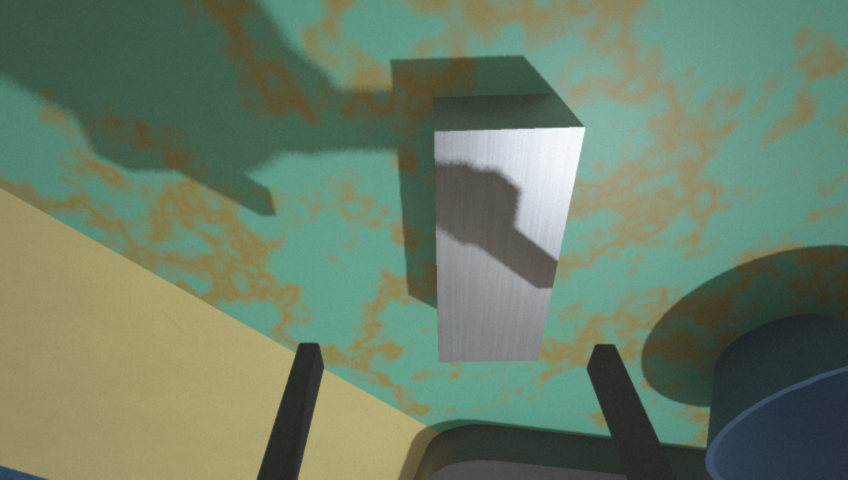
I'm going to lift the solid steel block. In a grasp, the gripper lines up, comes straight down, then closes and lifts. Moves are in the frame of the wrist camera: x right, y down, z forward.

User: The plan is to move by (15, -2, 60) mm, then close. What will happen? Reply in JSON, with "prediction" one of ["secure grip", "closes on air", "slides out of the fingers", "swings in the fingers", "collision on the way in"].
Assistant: {"prediction": "swings in the fingers"}

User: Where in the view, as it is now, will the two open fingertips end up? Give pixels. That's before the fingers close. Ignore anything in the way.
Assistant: (386, 315) and (571, 316)

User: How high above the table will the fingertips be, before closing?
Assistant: 10 mm

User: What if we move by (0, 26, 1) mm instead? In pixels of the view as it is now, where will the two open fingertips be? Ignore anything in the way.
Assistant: (322, 436) and (589, 437)

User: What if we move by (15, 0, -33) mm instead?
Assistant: (350, 393) and (705, 394)

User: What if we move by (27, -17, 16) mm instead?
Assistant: (408, 297) and (648, 298)

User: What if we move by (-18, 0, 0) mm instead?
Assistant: (265, 355) and (533, 356)

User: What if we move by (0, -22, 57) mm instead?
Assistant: (351, 272) and (539, 273)

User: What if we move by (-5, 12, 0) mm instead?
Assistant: (306, 393) and (574, 395)

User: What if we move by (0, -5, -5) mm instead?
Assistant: (317, 344) and (596, 345)

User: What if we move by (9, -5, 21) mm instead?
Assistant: (361, 326) and (593, 327)
